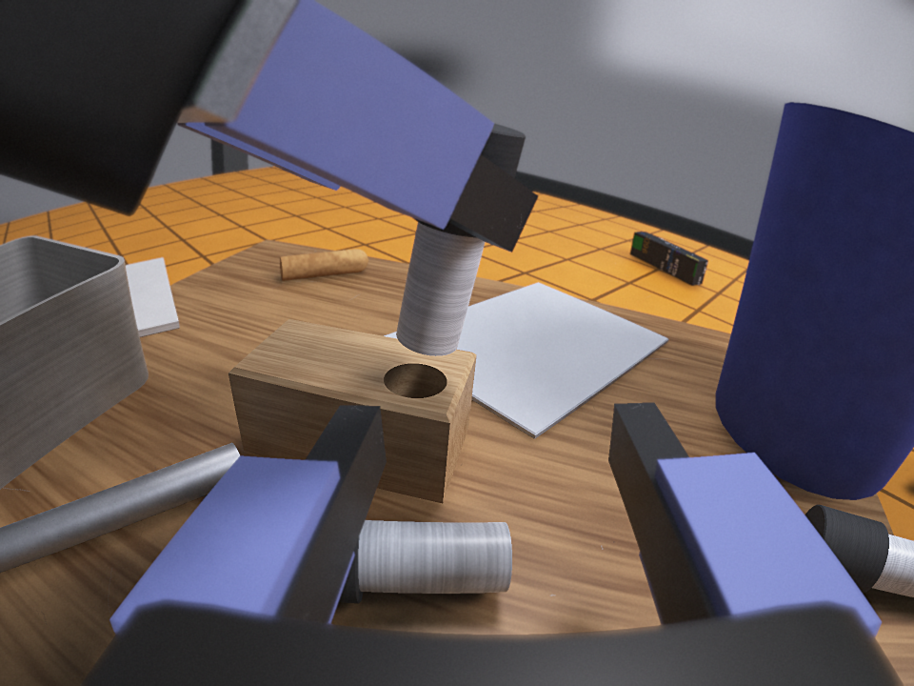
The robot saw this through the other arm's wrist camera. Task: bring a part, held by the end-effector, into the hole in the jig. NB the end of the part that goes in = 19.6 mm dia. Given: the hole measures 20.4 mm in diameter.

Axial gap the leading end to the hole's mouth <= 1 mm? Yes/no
No
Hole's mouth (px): (415, 379)
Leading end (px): (427, 338)
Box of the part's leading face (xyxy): [396, 322, 457, 355]
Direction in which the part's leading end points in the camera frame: [-0.22, 0.84, 0.50]
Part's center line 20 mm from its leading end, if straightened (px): (430, 278)
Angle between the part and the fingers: 67.8°
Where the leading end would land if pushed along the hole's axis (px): (425, 376)
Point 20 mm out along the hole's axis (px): (417, 324)
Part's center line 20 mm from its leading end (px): (440, 280)
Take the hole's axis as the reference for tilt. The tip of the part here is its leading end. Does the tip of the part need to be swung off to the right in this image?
Yes.
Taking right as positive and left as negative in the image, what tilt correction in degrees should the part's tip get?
8.0°
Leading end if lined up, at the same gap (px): (417, 341)
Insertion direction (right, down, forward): [-0.08, 0.87, 0.48]
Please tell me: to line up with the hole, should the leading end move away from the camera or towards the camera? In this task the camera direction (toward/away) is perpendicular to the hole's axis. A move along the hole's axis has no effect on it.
Towards
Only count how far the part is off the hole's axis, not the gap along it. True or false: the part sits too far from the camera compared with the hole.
True
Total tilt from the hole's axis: 8.3°
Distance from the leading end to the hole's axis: 3.9 mm
